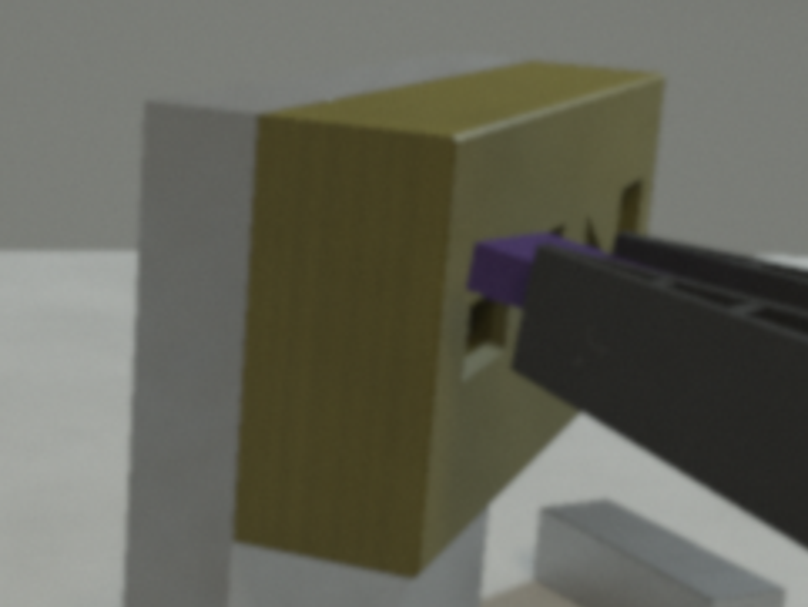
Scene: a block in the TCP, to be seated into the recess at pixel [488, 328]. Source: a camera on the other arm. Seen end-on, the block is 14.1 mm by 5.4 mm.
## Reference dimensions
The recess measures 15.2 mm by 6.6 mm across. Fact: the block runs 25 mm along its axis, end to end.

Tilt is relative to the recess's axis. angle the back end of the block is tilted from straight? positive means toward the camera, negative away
+16.1°
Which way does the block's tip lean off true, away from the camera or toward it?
Away
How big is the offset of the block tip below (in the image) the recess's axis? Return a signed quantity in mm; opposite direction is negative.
-8.3
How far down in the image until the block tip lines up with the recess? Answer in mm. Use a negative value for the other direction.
8.3
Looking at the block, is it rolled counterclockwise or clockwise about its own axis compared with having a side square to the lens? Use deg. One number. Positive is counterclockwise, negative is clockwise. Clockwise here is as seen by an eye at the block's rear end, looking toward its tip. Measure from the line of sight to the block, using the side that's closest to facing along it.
15.4
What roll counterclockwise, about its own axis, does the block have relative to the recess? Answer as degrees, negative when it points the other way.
0.0
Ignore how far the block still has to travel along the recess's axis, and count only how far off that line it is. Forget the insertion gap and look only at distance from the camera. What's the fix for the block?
Move it away from the camera.
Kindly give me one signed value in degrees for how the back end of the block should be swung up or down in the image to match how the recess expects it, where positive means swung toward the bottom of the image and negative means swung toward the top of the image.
-10.0°
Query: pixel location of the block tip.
(505, 259)
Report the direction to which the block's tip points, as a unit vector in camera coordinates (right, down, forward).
[-0.76, -0.31, 0.57]
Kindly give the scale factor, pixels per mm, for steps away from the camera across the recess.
2.1
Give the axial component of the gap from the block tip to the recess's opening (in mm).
5.1 mm
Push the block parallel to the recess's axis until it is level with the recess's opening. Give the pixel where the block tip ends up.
(462, 253)
